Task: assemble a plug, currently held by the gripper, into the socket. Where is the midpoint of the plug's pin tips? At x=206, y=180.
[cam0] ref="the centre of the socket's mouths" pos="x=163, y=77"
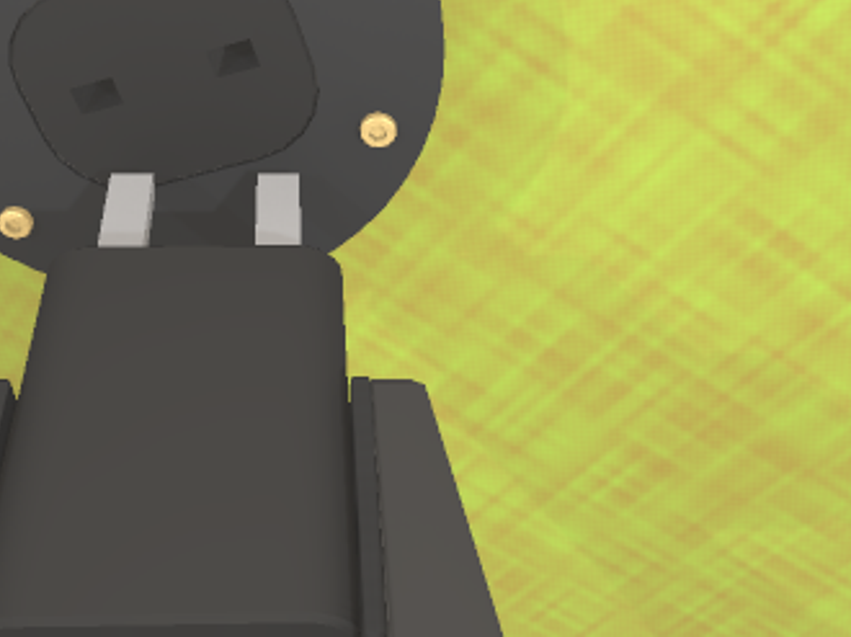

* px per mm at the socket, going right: 6.8
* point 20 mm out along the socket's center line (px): x=134, y=151
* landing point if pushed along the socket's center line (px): x=209, y=168
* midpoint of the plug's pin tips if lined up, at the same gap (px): x=159, y=88
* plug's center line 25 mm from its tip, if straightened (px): x=177, y=292
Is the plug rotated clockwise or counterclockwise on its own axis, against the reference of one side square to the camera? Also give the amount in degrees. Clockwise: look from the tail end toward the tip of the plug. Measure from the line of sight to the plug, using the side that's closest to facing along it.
6° counterclockwise
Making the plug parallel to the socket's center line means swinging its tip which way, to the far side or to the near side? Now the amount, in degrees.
12° to the far side
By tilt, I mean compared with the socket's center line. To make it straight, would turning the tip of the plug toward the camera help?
No
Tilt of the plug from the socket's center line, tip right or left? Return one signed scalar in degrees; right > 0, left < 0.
-8
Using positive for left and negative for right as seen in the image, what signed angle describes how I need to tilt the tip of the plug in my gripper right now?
-8°
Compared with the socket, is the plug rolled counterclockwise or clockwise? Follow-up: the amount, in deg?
20° clockwise
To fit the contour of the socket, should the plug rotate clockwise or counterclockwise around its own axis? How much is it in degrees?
20° counterclockwise
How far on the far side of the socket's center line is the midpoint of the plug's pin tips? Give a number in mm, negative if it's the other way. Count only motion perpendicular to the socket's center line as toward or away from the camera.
13.2
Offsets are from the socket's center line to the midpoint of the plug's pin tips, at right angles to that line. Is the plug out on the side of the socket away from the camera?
Yes
